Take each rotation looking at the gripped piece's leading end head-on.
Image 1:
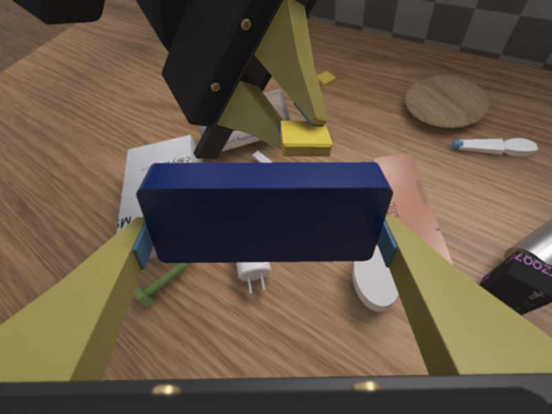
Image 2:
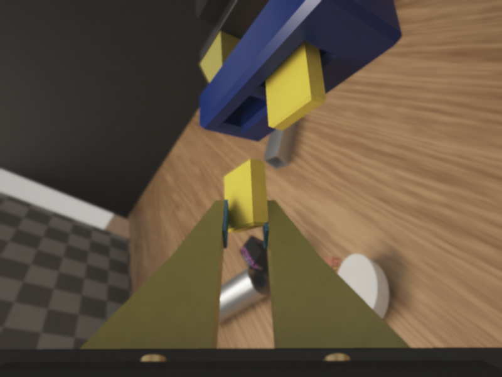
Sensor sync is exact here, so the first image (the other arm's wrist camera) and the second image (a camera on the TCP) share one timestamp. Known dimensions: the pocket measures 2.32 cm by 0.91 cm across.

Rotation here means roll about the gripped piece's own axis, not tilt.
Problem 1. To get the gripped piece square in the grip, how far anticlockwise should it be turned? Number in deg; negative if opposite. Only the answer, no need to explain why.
-30.3
